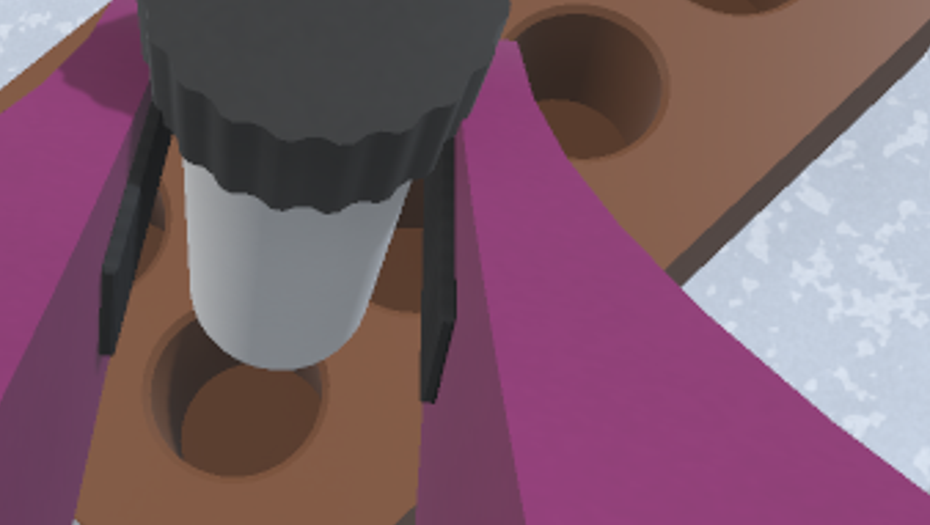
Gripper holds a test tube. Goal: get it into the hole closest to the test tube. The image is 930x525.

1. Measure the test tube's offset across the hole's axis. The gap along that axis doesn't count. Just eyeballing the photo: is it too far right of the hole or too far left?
It's too far right.
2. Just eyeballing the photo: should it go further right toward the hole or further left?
It should go further left.
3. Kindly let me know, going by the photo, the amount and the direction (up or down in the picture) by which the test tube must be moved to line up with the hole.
Down, 1.5 mm
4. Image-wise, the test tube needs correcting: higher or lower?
Lower
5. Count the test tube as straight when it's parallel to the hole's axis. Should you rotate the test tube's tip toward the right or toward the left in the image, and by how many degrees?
Toward the right, 7°
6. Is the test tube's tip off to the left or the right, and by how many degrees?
The left, 7°
